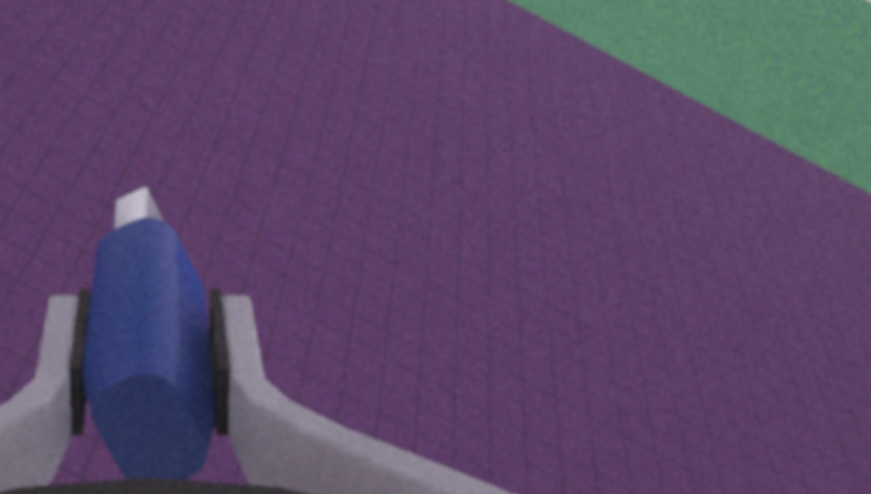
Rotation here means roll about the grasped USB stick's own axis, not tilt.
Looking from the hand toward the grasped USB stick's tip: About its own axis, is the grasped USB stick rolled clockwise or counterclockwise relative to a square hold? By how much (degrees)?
26° counterclockwise

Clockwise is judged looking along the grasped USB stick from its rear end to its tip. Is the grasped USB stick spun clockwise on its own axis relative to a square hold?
no
